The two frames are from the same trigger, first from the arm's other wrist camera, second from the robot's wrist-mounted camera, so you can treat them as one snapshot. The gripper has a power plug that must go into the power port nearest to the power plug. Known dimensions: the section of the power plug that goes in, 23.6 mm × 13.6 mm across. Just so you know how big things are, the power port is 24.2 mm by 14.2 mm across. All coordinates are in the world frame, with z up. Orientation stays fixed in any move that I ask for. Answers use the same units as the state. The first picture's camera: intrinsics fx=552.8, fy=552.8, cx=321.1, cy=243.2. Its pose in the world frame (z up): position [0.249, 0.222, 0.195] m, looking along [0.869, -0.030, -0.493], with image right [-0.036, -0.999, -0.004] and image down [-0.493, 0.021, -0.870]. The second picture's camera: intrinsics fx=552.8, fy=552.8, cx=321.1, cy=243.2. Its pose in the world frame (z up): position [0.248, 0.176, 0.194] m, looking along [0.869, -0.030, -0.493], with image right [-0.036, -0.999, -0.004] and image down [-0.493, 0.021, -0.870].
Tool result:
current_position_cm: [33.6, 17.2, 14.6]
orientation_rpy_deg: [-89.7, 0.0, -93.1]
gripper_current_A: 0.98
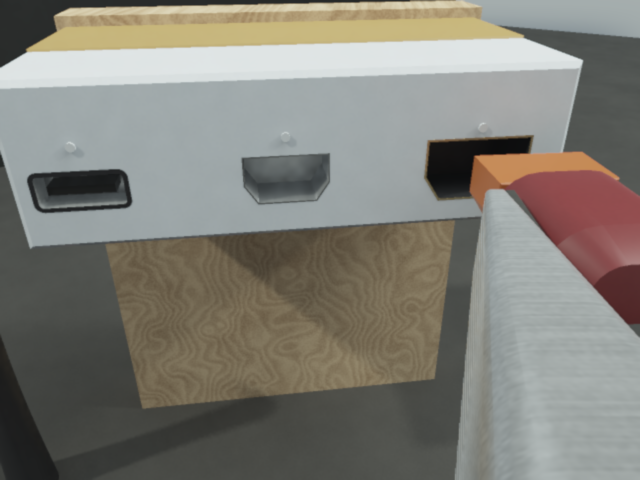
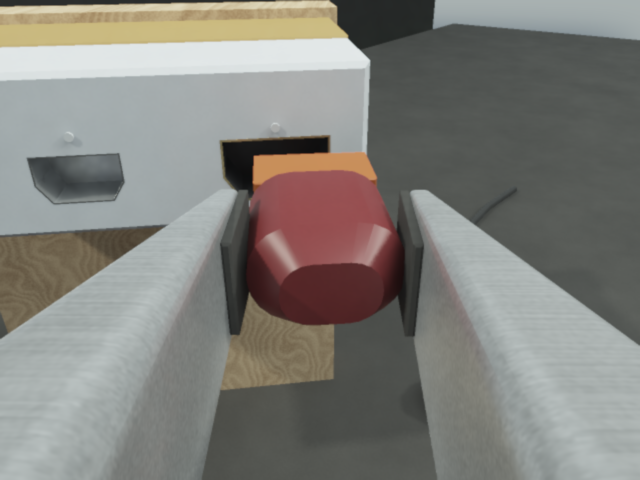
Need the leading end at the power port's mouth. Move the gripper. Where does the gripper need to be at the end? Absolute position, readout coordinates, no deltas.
[34.5, 18.0, 14.6]
